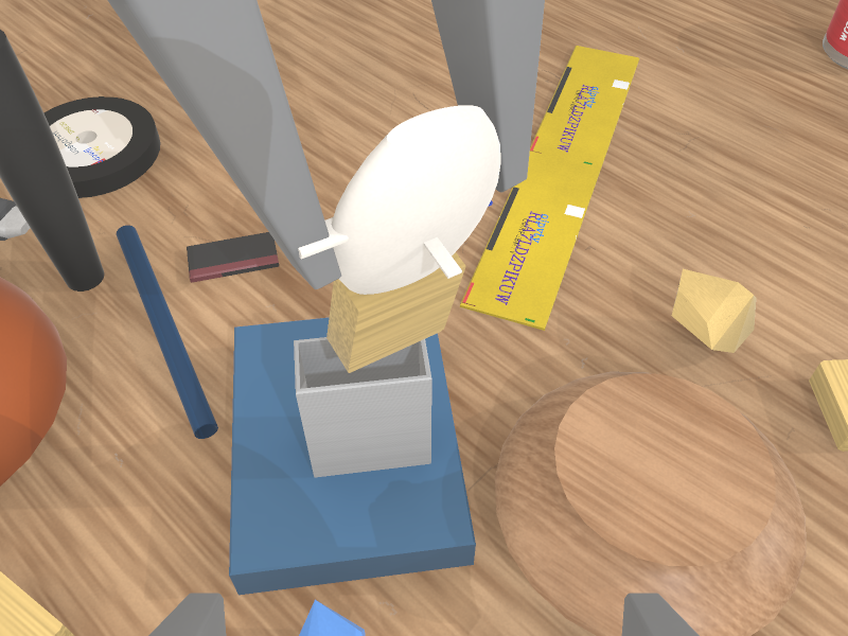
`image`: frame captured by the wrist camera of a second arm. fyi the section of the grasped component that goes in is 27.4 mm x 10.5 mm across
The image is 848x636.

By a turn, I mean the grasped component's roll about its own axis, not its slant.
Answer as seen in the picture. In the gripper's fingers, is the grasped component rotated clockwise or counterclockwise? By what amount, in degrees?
2° clockwise
